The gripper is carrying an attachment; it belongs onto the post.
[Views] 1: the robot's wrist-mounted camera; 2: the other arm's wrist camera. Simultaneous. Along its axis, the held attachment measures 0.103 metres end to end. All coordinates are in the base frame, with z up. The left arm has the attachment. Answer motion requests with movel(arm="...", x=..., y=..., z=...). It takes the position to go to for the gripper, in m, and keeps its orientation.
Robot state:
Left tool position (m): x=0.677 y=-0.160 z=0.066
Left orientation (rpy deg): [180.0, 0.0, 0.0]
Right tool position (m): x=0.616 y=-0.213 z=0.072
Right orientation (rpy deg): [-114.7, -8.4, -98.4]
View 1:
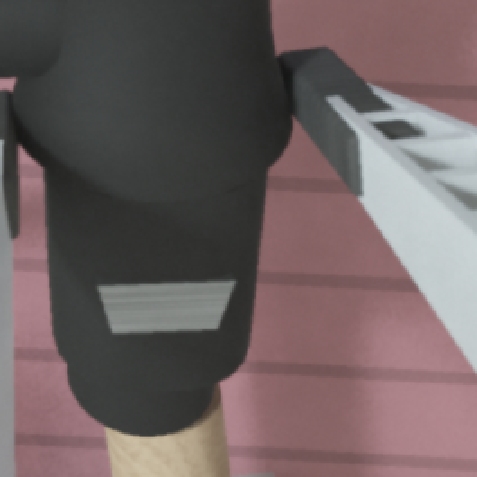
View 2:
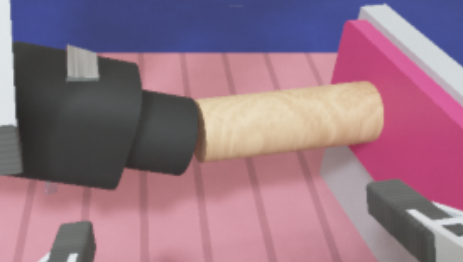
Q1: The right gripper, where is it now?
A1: x=0.616 y=-0.213 z=0.072
